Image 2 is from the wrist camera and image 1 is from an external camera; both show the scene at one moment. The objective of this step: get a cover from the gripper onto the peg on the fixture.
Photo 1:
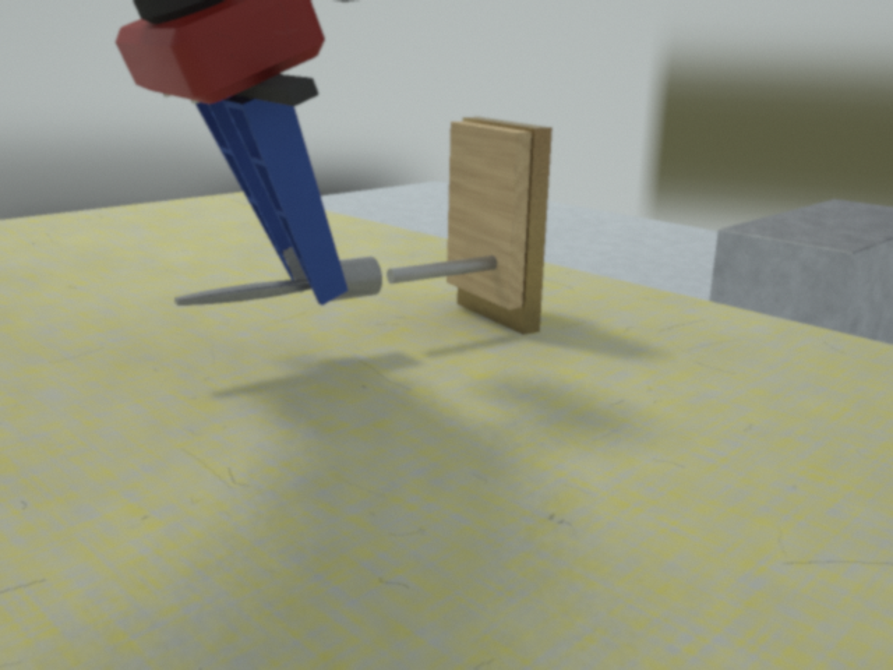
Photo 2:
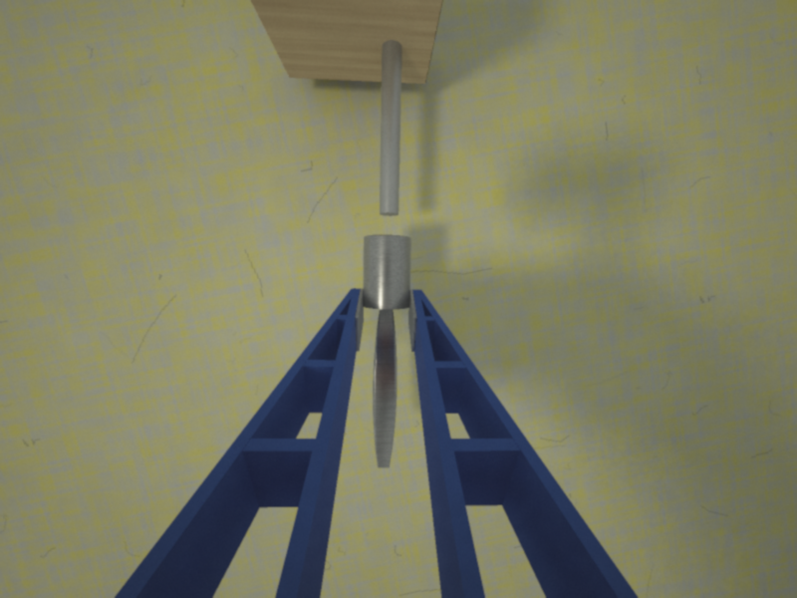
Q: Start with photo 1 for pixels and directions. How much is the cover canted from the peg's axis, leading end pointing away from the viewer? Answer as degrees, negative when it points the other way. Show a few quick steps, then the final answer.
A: Leading end at (373, 275)
50 mm back along its center line: (264, 289)
If it were straight, that would be at (264, 289)
The difference has a component of 0.0 px away from the viewer
At about 0.85 px/mm, that's 0.0 / 0.85 = 0.0 mm
Its back end leans asin(0.0 / 50) = 0° that way
Answer: 0
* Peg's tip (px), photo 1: (390, 276)
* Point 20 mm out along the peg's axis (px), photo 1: (349, 281)
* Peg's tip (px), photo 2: (389, 214)
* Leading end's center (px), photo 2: (387, 237)
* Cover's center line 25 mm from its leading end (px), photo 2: (386, 307)
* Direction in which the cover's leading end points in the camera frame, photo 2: [0.02, -1.00, -0.09]
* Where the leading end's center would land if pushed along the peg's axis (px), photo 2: (387, 213)
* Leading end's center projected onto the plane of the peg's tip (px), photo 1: (390, 273)
